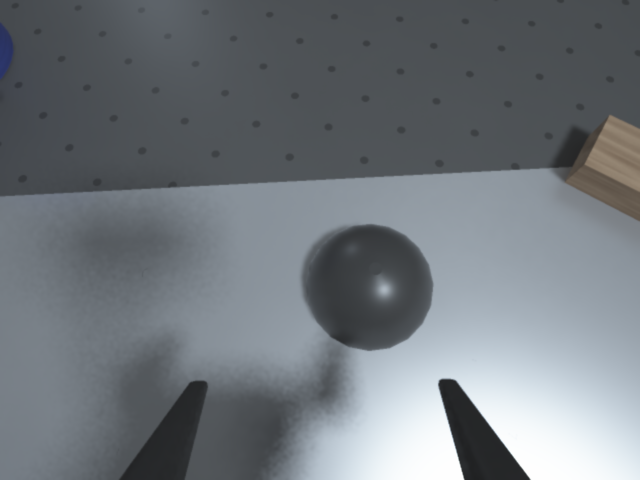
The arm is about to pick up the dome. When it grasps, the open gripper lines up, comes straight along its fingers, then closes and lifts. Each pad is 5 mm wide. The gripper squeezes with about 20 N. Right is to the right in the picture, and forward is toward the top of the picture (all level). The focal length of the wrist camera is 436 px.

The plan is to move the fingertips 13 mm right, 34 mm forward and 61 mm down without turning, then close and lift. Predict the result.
It slips out of the fingers as they lift.
